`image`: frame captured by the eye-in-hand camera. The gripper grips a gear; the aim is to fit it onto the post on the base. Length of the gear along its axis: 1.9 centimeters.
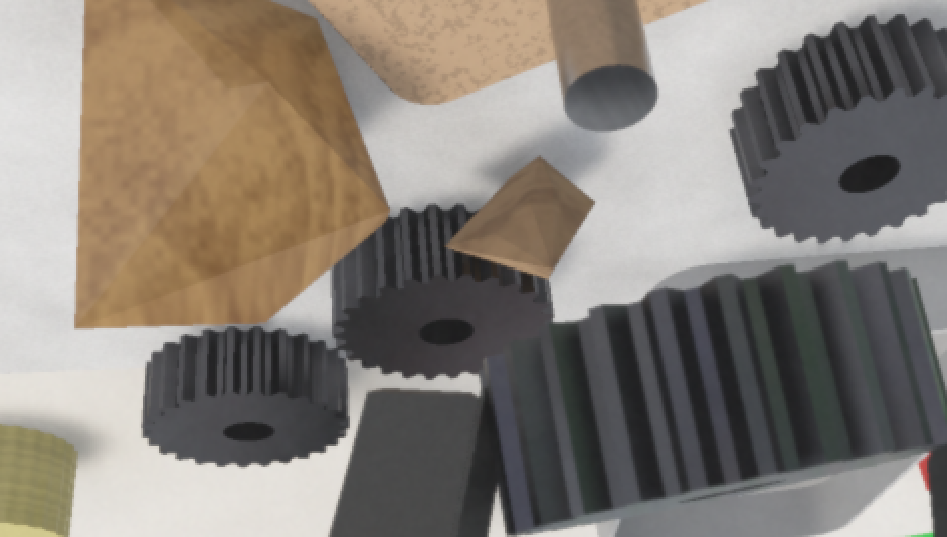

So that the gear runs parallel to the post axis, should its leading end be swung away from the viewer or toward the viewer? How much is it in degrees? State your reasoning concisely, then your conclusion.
If it were straight, the gear would be seen about 64° from end-on
It's seen about 79° from end-on
Its back end leans 79 - 64 = 15° away from the viewer, so its leading end points toward the viewer
Answer: Away, 15 deg
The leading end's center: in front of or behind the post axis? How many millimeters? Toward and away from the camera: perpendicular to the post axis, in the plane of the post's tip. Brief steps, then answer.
Leading end at [696, 336], post at [611, 99]
Gap along the axis ≈ 33.0 mm
Pushed straight on, it lands at [650, 127]
Its miss has a component of 35.4 px away from the viewer
Scale that way ≈ 4.88 px/mm
Offset = 35.4 / 4.88 = 7.3 mm
Answer: Behind, 7.3 mm
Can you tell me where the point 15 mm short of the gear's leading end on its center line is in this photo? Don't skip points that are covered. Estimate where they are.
[722, 455]
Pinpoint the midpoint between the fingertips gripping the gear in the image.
[713, 425]
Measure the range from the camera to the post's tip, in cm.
12.7 cm
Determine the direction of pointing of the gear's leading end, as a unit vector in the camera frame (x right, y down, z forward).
[-0.20, -0.96, 0.20]
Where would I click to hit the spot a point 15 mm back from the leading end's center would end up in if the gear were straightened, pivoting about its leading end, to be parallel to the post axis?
[721, 449]
